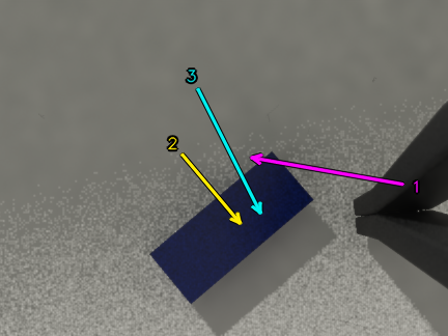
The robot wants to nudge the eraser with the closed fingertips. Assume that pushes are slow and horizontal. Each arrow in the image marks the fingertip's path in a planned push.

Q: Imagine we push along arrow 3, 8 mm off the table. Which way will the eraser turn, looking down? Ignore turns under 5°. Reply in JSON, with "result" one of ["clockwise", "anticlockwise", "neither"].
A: {"result": "clockwise"}
